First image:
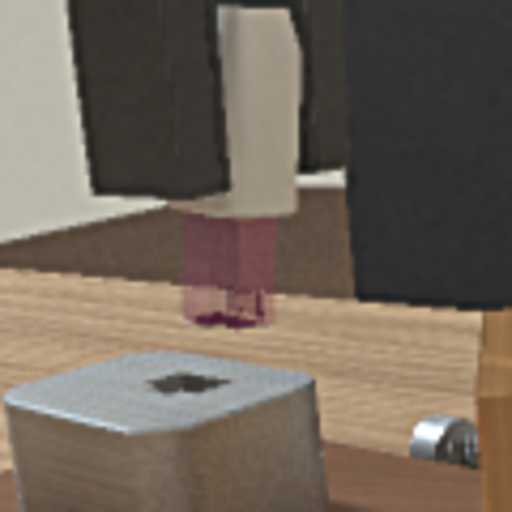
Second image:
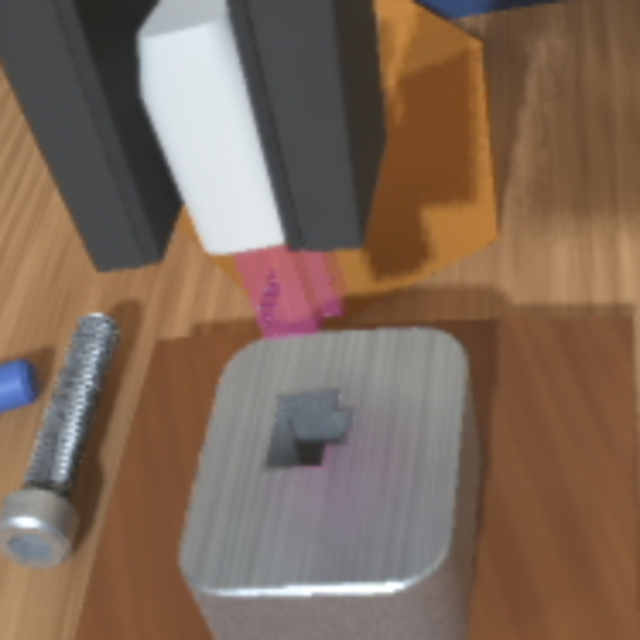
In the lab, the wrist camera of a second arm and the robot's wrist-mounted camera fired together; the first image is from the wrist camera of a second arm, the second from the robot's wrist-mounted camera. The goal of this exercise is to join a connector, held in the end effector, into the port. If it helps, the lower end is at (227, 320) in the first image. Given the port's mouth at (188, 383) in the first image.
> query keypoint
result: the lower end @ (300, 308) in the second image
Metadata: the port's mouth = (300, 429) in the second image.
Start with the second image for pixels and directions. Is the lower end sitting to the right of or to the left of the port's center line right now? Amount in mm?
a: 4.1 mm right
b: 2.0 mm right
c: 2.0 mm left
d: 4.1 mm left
a
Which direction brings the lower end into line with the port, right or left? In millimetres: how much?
4.1 mm left
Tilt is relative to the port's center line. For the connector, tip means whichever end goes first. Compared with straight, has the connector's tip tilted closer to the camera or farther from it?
Closer to the camera.
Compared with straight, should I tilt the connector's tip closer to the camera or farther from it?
Farther from the camera.
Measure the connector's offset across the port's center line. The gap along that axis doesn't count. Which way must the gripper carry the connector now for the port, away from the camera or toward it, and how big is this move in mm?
Toward the camera, 10.0 mm.
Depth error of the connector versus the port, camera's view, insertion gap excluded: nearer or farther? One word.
farther
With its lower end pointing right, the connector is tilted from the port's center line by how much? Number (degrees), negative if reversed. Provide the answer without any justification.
4
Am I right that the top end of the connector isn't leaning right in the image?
Yes
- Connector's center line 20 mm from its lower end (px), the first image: (230, 173)
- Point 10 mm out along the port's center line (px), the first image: (180, 314)
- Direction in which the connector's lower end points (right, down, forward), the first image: [-0.05, 0.99, 0.12]
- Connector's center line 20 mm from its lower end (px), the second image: (252, 174)
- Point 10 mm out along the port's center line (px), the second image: (282, 373)
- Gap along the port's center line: 10.2 mm
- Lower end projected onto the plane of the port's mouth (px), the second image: (316, 366)
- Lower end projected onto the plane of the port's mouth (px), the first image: (235, 393)
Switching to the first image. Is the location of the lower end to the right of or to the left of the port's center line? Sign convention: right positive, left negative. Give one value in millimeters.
6.4
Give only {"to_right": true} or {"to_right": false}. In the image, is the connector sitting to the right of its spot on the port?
{"to_right": true}
